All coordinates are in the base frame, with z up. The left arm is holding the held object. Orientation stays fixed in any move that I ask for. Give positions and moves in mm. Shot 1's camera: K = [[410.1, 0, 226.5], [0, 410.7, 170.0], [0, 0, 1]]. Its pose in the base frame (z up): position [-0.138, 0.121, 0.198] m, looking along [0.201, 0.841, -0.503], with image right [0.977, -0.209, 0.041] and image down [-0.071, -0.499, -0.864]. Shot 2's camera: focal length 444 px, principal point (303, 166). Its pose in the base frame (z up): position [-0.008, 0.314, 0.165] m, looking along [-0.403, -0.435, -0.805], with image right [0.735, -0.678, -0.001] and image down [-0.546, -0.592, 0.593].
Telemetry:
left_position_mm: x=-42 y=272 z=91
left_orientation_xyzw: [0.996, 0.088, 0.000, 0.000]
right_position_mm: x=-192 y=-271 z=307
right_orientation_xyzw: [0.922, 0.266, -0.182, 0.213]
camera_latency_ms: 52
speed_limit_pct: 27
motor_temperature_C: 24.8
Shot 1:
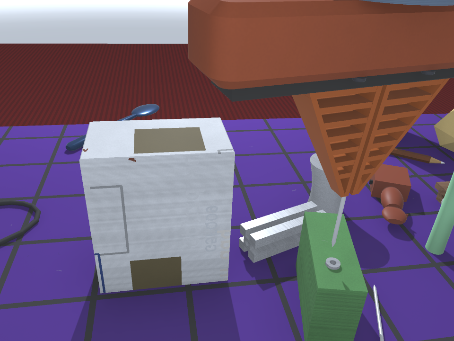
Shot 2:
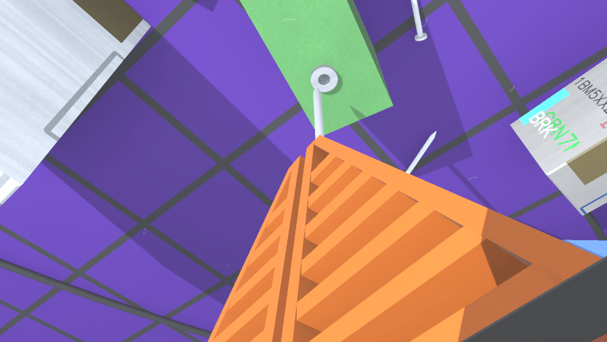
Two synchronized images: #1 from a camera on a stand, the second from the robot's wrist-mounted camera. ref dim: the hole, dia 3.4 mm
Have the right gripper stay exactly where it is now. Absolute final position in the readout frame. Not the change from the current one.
x=-192 y=-271 z=307
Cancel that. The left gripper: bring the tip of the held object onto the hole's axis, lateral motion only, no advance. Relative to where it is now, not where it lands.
x=1 y=-3 z=0
